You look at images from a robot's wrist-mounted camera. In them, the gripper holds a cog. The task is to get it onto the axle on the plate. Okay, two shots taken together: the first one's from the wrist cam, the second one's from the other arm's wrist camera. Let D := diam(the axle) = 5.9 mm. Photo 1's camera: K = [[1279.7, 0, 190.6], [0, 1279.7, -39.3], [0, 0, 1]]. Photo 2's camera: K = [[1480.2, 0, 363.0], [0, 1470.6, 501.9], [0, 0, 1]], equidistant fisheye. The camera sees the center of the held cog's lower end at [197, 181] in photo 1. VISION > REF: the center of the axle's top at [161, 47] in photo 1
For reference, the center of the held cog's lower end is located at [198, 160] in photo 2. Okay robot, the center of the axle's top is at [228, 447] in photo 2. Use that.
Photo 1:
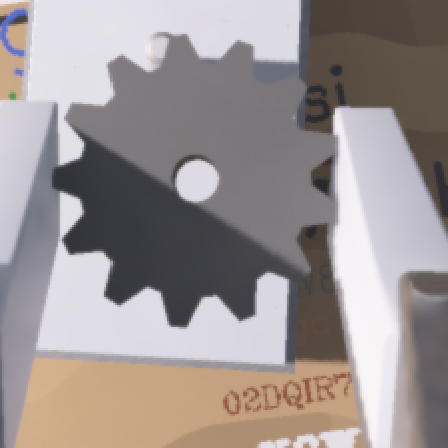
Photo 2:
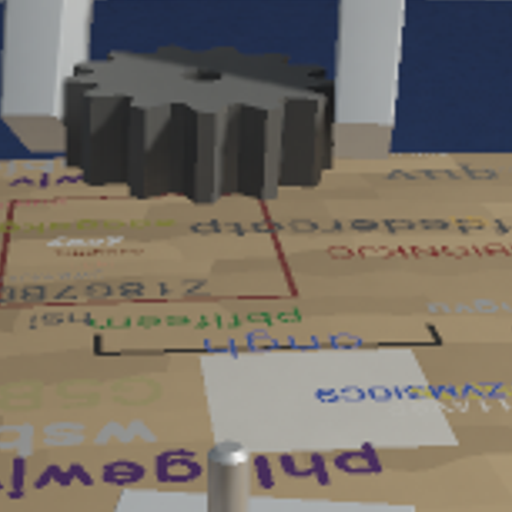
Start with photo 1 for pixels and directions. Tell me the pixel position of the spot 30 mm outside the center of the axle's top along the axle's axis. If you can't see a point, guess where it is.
[156, 23]
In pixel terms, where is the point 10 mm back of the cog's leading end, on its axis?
[195, 178]
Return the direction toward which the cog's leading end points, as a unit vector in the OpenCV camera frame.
[0.03, 0.21, 0.98]
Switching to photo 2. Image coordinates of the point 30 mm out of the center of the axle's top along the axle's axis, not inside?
[230, 242]
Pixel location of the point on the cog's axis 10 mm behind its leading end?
[200, 94]
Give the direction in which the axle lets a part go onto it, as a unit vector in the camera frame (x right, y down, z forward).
[-0.04, 0.87, 0.49]
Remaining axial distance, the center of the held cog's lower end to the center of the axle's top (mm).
34.4 mm
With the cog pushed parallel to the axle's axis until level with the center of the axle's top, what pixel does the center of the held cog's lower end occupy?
[198, 377]
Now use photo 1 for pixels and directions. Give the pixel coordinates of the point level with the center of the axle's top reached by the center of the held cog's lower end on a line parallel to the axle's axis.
[197, 185]
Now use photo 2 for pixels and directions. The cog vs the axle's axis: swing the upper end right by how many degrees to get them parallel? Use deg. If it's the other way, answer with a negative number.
-1
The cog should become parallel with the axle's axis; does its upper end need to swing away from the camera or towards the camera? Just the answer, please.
Away
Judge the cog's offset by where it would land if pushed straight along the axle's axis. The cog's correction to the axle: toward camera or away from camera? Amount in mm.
Toward camera, 23.5 mm.
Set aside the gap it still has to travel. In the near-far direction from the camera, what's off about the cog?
It's too far from the camera.
